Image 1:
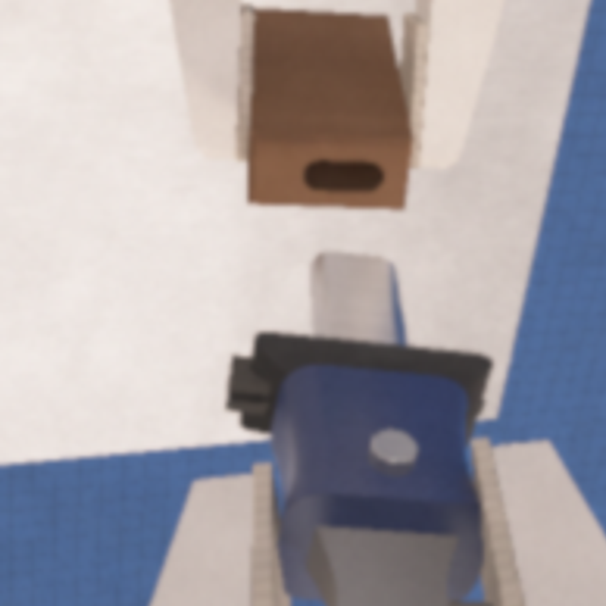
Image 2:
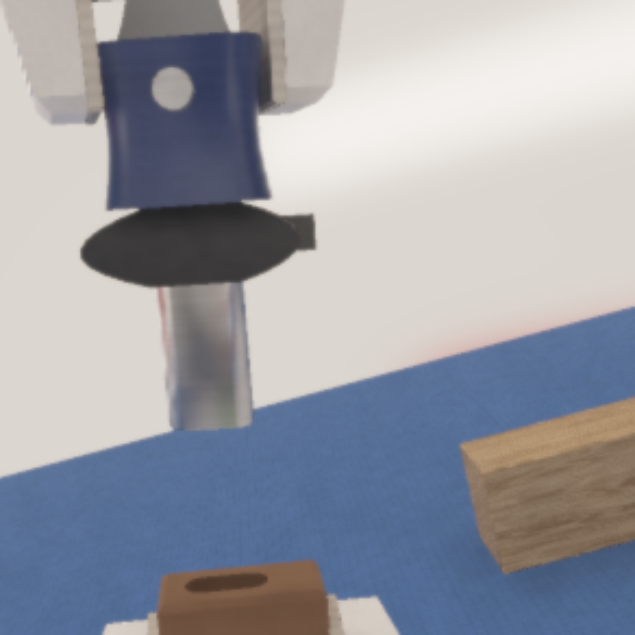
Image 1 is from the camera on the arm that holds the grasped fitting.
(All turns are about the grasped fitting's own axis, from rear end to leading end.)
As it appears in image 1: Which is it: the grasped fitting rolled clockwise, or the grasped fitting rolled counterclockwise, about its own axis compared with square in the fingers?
clockwise

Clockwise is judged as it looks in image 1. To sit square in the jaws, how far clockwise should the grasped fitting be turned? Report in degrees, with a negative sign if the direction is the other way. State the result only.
-15

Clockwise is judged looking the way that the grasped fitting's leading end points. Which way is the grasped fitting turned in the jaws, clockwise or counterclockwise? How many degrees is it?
15° clockwise

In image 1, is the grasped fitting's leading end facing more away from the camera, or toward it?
away
